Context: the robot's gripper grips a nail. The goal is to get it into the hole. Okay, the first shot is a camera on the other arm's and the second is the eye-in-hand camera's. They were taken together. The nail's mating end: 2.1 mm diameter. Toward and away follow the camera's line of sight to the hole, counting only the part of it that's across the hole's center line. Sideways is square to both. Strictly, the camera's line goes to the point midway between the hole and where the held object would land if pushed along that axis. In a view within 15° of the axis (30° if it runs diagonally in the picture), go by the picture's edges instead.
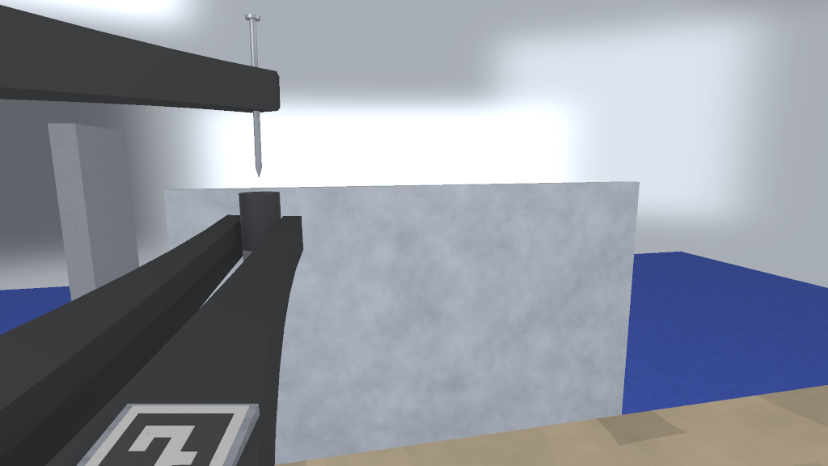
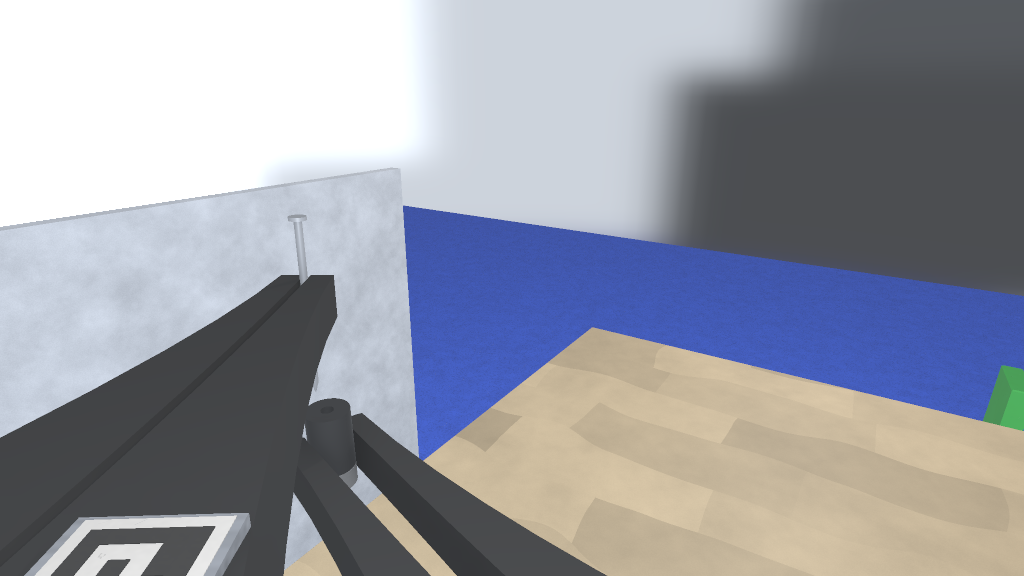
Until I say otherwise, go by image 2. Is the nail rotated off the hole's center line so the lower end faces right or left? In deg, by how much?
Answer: Left, 1 degree
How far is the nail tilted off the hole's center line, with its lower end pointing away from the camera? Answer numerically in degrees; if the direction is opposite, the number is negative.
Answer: 0
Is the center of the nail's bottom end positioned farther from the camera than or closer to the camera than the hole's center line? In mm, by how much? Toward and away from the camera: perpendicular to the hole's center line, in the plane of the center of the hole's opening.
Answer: Farther, 2.9 mm
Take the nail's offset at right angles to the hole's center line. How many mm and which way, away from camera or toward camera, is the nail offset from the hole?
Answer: 2.9 mm away from the camera.
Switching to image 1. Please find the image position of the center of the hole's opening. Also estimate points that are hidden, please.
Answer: (259, 192)
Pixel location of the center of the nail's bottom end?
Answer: (259, 177)
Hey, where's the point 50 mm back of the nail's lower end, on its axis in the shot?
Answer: (252, 20)
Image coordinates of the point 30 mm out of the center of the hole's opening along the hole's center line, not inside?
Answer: (253, 99)
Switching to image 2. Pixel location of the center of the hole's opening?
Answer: (327, 409)
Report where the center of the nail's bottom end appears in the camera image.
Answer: (315, 391)
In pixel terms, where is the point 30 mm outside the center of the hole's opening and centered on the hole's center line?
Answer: (315, 314)
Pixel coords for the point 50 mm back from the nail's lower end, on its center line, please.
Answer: (297, 221)
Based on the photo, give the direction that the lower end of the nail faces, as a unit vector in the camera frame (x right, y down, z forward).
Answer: [-0.02, 0.95, 0.32]
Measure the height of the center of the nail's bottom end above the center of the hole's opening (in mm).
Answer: 5.0 mm
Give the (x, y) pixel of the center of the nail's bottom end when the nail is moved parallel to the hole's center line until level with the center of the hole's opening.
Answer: (317, 406)
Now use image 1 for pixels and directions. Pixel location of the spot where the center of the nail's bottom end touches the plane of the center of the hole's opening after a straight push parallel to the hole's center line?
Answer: (259, 192)
